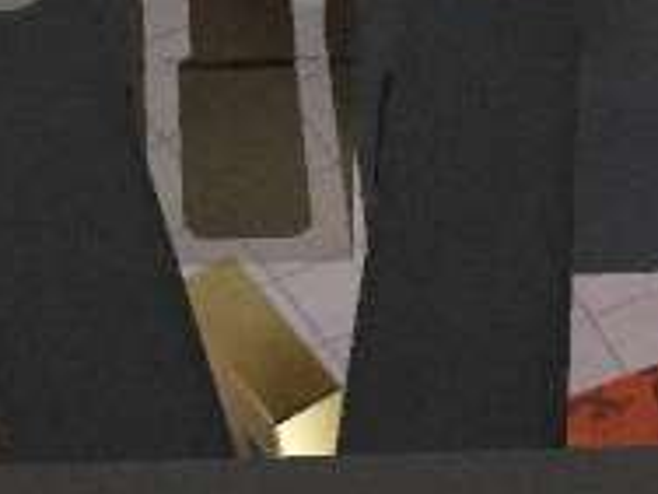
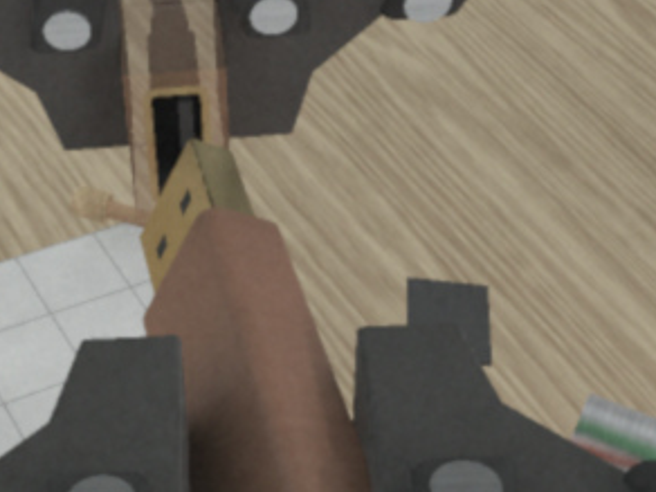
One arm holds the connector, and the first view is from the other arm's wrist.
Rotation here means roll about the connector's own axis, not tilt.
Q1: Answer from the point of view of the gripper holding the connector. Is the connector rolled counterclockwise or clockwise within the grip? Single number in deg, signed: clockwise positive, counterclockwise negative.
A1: 28

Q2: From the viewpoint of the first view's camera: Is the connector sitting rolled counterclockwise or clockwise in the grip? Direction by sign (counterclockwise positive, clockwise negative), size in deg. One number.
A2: 28

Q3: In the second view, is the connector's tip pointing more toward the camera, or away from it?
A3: away
